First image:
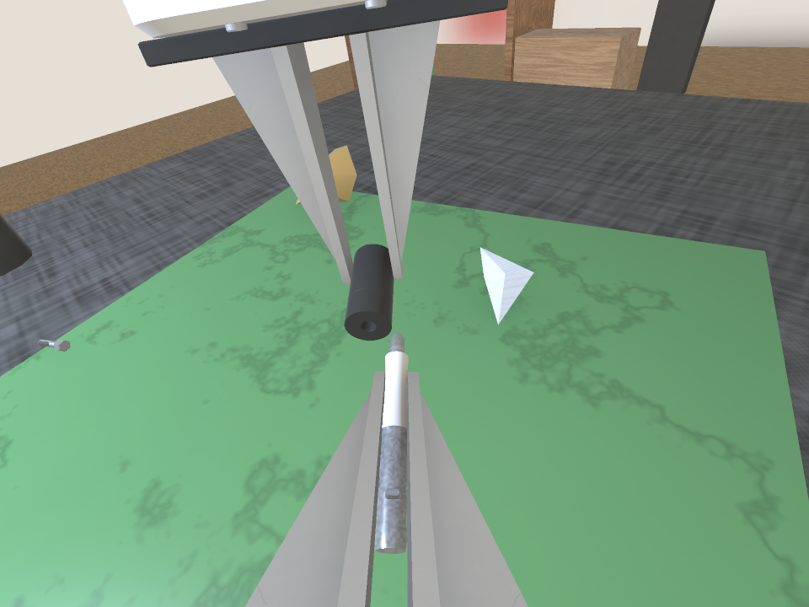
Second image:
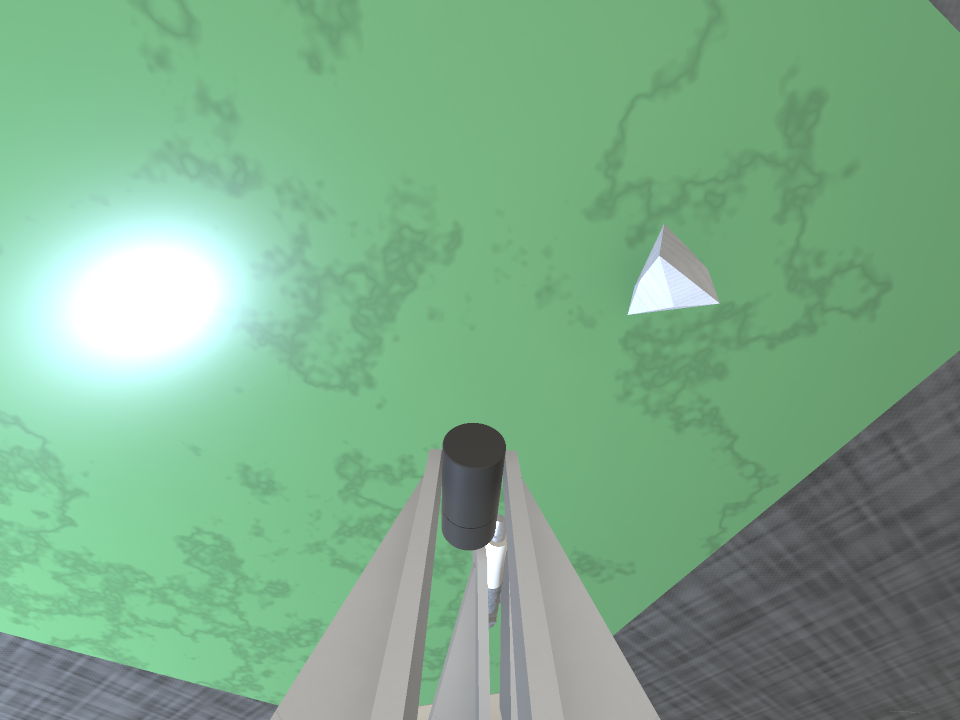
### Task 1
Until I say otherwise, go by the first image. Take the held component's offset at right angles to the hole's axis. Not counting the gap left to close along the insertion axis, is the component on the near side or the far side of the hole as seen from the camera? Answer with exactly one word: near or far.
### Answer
far

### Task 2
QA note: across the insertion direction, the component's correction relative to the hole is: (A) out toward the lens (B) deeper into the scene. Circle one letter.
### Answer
A

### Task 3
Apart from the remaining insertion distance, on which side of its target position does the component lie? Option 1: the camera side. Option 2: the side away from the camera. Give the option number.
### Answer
2

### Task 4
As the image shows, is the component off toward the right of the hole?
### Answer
Yes

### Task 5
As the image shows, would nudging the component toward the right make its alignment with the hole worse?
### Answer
Yes

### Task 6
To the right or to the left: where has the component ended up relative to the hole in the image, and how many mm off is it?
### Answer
To the right, 11 mm
